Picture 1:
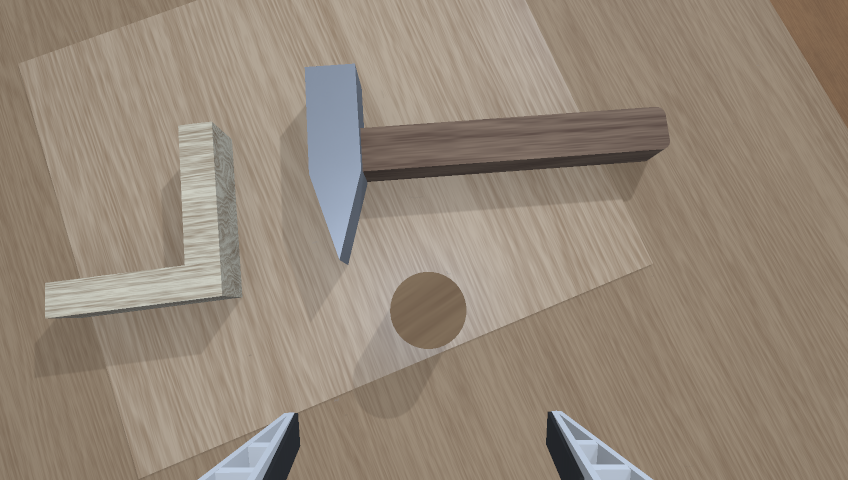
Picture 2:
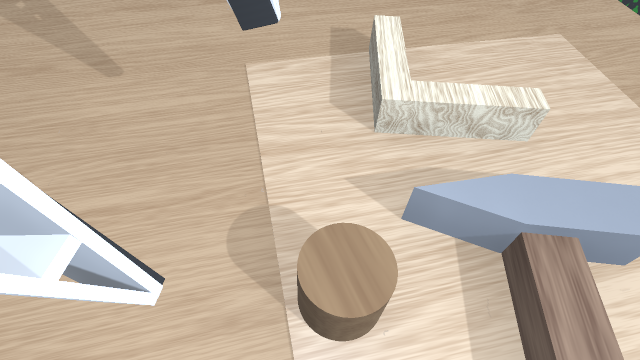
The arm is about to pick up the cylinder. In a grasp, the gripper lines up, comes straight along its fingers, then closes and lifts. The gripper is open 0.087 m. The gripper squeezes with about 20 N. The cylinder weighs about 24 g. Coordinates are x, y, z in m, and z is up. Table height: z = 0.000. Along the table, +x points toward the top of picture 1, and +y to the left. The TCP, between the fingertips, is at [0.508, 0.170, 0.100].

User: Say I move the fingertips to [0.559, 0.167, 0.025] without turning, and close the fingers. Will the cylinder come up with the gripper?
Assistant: Yes

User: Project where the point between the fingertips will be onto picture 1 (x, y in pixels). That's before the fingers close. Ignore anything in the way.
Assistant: [428, 291]

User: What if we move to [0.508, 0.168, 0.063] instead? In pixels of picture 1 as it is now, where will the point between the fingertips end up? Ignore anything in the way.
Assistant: [427, 407]
